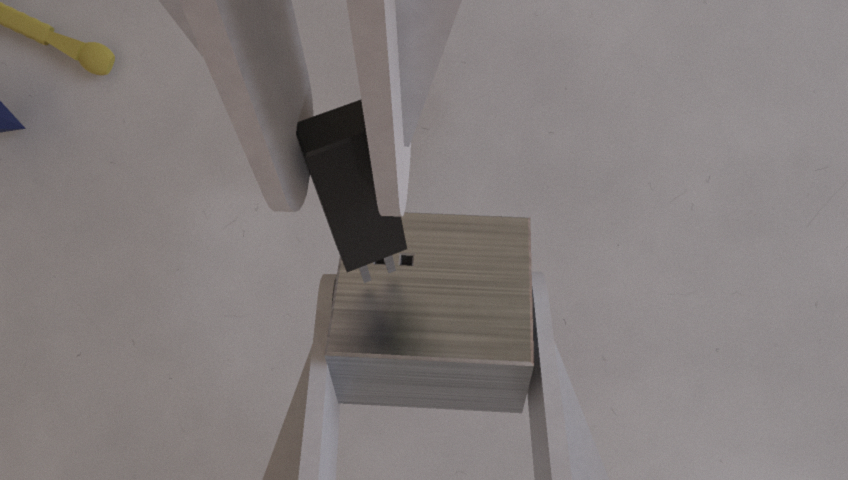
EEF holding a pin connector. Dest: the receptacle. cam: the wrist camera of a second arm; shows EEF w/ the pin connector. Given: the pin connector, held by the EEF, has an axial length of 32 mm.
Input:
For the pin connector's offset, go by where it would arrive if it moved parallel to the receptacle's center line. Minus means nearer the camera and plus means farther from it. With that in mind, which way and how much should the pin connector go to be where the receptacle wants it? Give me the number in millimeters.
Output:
+3.4 mm

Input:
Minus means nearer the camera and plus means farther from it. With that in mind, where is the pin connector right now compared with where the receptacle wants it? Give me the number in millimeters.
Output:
-3.4 mm

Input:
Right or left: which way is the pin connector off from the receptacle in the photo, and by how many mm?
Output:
Left, 2.2 mm

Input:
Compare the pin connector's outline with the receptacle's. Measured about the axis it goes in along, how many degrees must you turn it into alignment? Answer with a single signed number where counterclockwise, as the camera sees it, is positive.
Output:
-25 degrees

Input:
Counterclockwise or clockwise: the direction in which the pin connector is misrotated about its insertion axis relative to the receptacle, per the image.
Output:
counterclockwise

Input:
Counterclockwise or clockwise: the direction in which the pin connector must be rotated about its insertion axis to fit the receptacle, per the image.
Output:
clockwise

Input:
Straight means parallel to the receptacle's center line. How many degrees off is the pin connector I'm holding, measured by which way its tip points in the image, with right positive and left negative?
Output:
4°

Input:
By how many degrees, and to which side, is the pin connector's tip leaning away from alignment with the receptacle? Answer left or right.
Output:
4 degrees, right

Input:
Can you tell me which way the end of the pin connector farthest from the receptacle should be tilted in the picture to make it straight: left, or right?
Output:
Right

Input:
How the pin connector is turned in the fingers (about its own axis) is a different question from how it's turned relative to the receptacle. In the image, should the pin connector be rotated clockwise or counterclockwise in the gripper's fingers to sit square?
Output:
clockwise

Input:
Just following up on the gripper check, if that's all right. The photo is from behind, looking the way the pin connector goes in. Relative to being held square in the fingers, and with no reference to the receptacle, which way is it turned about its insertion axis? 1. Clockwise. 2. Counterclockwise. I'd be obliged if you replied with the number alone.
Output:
2

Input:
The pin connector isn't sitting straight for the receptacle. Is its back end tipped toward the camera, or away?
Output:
Toward
